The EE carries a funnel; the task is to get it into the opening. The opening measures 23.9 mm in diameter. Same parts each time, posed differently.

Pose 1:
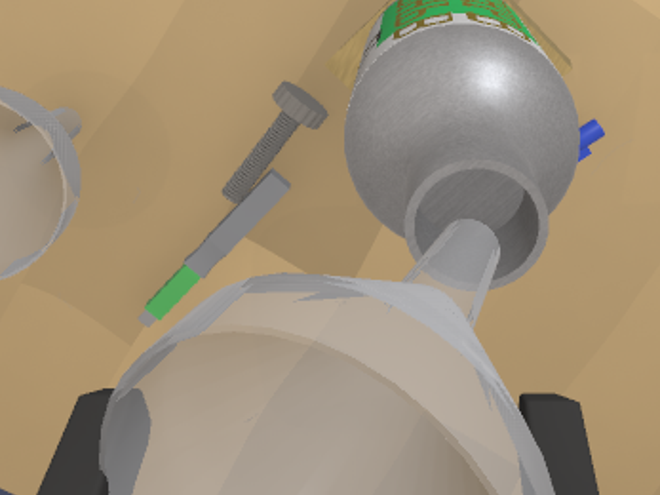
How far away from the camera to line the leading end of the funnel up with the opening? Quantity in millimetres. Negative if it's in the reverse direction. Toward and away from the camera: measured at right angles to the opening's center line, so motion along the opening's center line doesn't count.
-1.4
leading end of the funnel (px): (470, 246)
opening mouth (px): (476, 226)
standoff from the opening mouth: 4.4 mm

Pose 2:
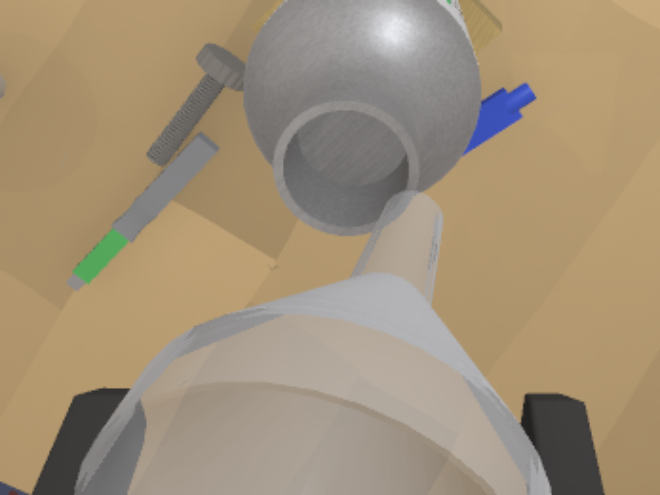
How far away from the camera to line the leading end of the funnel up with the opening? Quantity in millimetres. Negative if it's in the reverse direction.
-6.6
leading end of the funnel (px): (413, 217)
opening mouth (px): (346, 170)
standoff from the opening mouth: 3.3 mm
